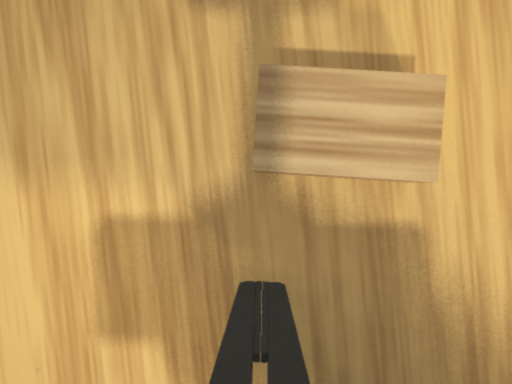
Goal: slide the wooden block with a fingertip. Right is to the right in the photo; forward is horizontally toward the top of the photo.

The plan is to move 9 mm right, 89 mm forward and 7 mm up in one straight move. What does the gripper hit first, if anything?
The wooden block
